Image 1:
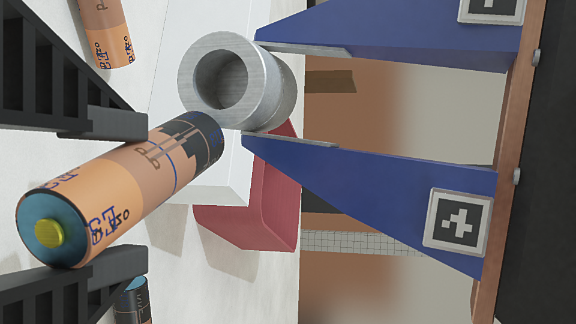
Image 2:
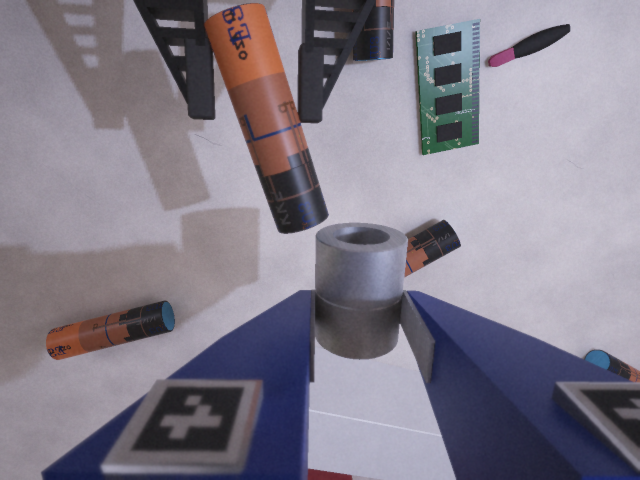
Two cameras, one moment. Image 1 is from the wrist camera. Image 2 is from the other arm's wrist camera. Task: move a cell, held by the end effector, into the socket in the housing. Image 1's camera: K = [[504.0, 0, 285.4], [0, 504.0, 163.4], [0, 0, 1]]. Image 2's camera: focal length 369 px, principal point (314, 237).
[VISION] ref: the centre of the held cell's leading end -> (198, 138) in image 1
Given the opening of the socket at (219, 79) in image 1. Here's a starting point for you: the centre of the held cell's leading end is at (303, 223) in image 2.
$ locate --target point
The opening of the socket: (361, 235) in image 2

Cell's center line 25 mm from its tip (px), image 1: (156, 165)
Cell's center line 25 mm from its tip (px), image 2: (279, 151)
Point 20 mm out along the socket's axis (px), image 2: (364, 175)
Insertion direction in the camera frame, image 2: [-0.01, 0.95, 0.32]
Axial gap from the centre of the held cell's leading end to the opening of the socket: 3 mm
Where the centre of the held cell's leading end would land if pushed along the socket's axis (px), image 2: (303, 231)
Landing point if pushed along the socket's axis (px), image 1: (202, 139)
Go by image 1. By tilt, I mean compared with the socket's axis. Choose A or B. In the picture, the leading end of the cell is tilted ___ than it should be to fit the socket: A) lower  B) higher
B
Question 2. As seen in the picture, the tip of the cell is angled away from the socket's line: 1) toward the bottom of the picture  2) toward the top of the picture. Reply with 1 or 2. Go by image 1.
2
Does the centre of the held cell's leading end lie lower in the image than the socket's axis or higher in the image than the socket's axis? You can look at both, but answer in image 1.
Lower
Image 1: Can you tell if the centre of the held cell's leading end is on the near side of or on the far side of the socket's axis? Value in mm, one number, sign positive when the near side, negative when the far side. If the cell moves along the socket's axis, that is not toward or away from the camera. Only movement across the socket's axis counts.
-2
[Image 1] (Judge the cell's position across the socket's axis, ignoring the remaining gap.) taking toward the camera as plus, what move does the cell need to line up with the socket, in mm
+2 mm
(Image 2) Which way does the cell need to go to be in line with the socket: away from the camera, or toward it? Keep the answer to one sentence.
It needs to go toward the camera.
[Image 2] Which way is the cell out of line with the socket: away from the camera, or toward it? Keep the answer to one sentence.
It is out of line away from the camera.
